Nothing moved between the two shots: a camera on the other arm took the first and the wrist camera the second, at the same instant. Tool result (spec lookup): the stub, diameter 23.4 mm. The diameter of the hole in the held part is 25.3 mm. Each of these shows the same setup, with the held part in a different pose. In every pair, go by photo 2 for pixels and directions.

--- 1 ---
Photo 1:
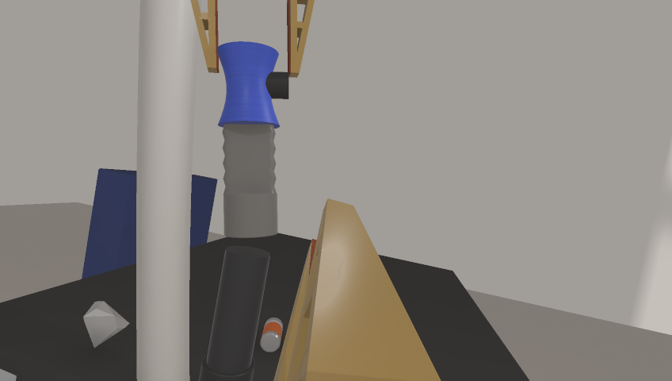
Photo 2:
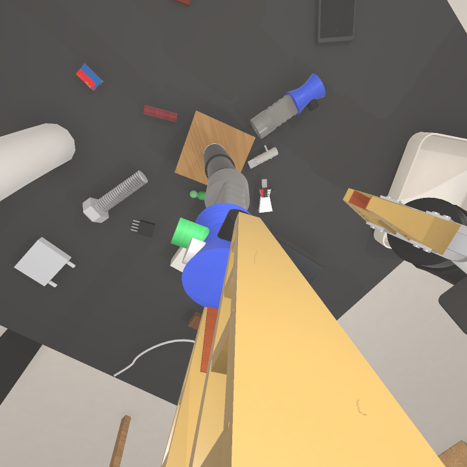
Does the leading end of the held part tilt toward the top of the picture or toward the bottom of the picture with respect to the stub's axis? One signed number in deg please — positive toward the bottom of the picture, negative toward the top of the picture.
-9

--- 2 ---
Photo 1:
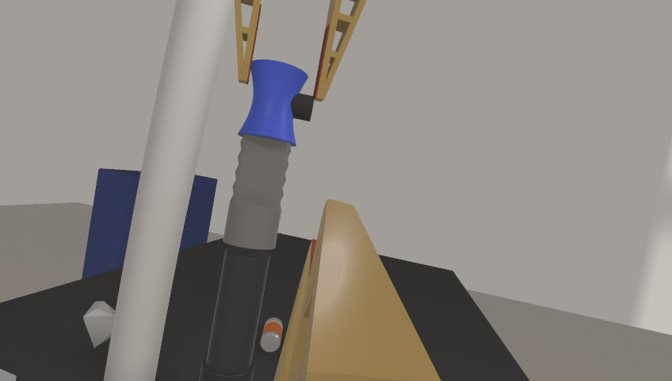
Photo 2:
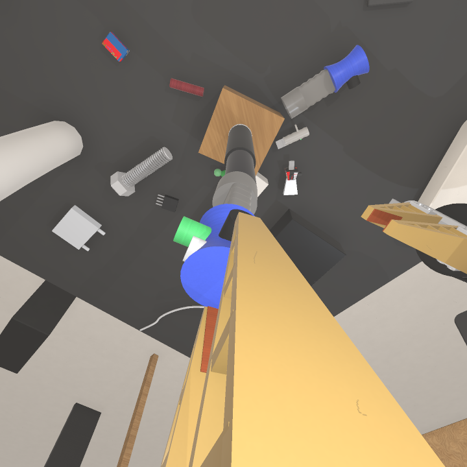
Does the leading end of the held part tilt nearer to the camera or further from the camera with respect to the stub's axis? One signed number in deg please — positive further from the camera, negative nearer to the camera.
1
